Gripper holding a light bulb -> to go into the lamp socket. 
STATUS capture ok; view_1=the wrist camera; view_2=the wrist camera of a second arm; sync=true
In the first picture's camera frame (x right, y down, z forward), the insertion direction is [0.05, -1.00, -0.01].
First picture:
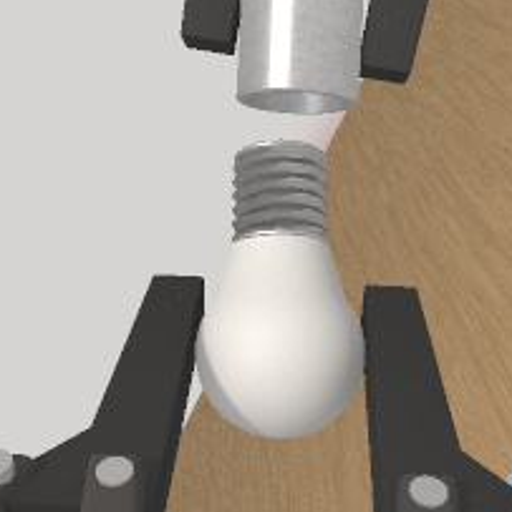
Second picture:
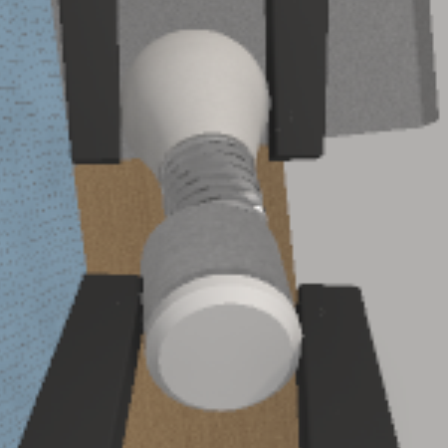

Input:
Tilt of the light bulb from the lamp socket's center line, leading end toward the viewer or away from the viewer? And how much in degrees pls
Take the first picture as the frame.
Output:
15° away
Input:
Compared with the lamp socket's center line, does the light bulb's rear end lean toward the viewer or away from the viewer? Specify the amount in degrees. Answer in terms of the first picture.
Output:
15° toward
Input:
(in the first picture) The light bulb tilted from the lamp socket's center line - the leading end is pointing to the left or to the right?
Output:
Left
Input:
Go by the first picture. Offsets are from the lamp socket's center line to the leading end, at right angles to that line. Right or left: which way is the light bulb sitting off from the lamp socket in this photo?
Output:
left
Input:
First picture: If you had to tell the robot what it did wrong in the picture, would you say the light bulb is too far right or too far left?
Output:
I'd say it's too far left.
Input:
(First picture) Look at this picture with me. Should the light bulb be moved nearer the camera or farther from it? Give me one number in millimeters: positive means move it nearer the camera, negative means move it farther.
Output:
+1.6 mm
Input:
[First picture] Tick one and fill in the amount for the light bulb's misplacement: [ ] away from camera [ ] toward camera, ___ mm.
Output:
Away from camera, 1.6 mm
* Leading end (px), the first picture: [280, 157]
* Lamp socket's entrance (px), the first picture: [296, 103]
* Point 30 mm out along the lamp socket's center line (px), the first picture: [288, 273]
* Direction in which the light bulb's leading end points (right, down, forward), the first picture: [0.01, -0.97, 0.24]
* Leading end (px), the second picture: [219, 239]
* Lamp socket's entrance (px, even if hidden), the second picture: [209, 262]
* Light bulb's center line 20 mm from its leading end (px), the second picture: [204, 159]
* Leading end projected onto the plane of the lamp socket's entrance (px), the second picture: [225, 271]
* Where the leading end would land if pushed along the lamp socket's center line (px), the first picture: [282, 104]
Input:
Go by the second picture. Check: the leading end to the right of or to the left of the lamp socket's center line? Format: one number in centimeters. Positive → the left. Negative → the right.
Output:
-0.22
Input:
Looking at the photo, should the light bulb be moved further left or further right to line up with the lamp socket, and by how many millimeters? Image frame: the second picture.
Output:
Further left, 2.2 mm
